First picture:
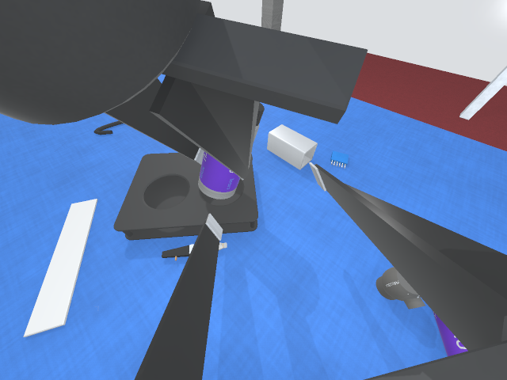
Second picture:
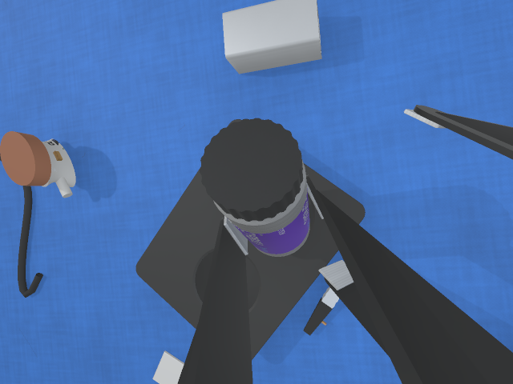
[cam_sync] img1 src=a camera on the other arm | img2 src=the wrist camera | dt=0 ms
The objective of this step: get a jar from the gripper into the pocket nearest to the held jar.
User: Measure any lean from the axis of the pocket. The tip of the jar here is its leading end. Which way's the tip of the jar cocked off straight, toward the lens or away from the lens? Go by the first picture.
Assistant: Toward
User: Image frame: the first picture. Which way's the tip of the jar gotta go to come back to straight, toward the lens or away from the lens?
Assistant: Away
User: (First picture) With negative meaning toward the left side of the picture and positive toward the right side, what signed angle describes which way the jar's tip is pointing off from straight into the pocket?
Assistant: -20°
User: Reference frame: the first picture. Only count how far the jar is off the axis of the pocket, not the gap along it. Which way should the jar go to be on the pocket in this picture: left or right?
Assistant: right
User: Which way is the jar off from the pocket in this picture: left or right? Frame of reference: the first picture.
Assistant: left
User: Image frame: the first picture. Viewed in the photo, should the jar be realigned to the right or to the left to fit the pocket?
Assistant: Right
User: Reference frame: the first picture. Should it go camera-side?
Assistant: No.
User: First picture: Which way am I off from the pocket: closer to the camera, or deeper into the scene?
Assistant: Closer to the camera.
